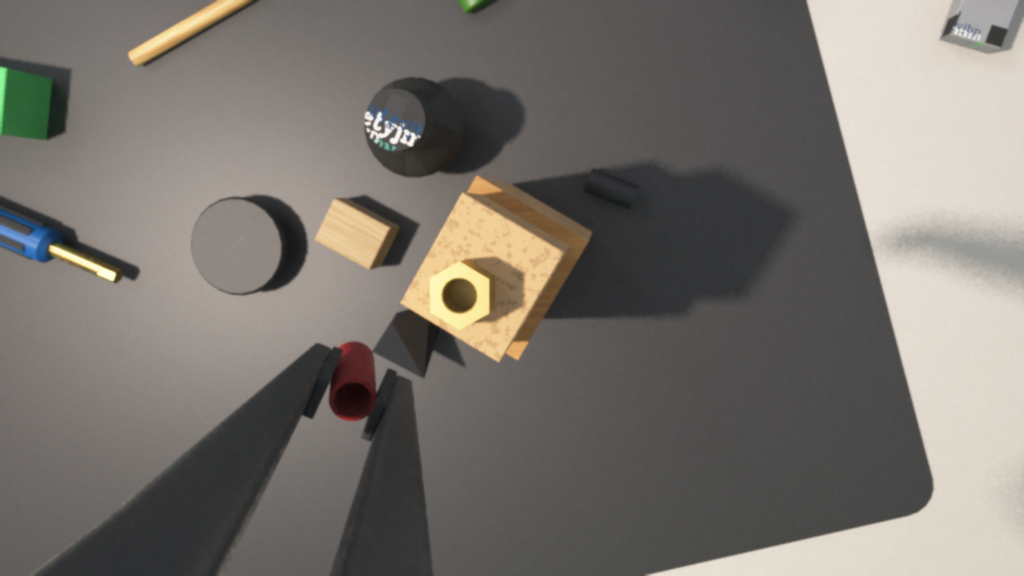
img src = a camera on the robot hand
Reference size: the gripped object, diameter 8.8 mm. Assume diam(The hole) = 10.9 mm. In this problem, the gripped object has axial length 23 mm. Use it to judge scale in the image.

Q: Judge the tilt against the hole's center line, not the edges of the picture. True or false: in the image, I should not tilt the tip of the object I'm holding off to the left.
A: True

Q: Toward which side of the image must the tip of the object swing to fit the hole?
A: Right

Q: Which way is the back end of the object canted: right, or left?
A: It's canted right.

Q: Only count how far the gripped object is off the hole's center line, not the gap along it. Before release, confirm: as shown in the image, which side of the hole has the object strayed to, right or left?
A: Left

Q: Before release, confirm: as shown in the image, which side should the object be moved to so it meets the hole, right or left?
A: Right

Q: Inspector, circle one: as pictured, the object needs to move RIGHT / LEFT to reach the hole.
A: Right

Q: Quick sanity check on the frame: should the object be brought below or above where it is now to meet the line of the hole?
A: Above

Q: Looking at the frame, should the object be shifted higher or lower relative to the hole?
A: Higher

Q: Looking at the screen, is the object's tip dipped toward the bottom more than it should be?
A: No

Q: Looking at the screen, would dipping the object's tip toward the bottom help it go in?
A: Yes

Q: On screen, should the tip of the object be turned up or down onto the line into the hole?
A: down
